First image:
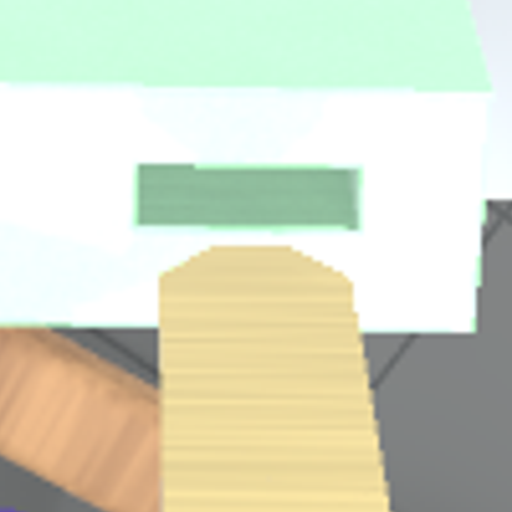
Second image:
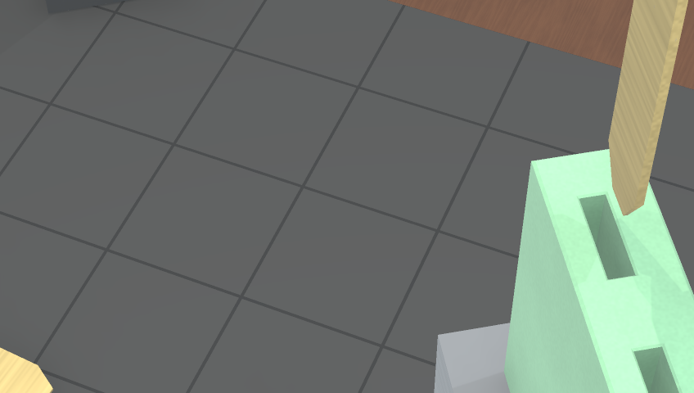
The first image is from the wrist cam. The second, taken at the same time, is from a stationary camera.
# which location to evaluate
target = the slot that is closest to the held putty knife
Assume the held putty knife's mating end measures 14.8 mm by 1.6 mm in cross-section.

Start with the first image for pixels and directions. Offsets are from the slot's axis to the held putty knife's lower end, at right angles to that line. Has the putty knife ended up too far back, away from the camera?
Yes
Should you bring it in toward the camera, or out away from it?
In toward the camera
